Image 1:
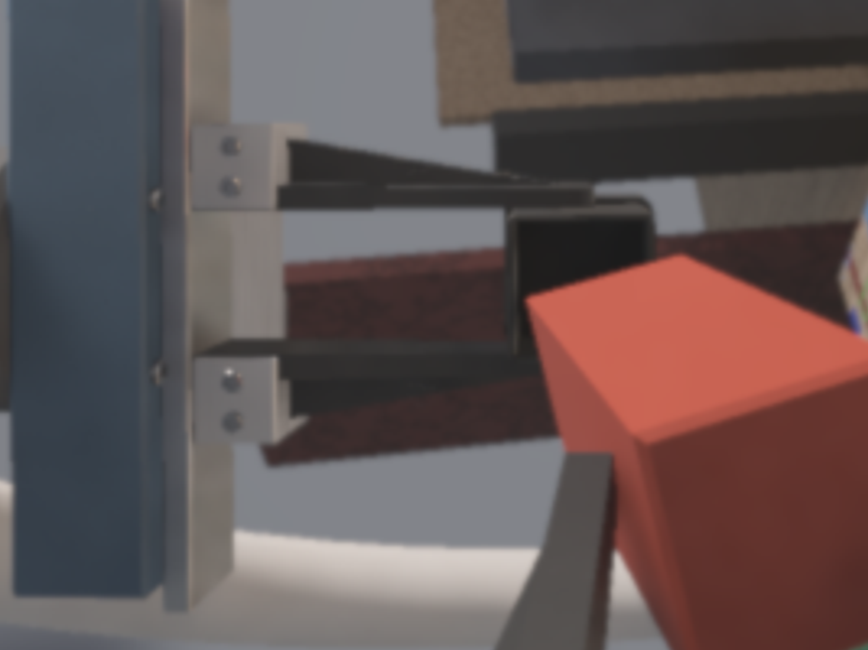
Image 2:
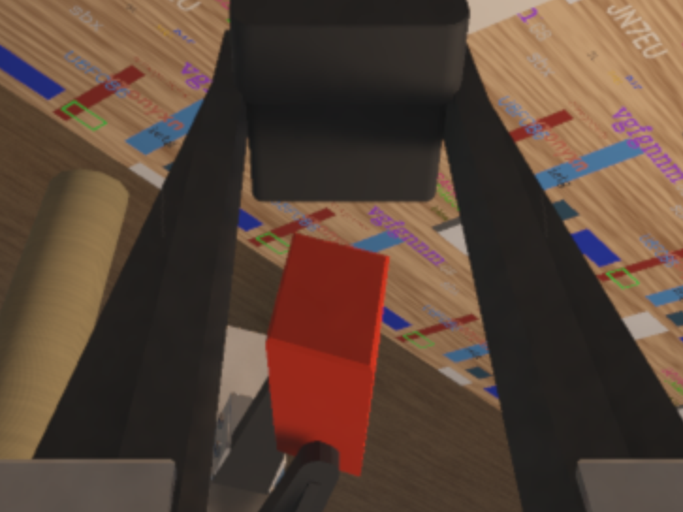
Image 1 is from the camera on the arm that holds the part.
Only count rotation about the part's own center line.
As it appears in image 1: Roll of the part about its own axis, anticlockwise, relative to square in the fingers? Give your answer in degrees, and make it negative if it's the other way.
14

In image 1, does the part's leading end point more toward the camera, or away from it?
Away
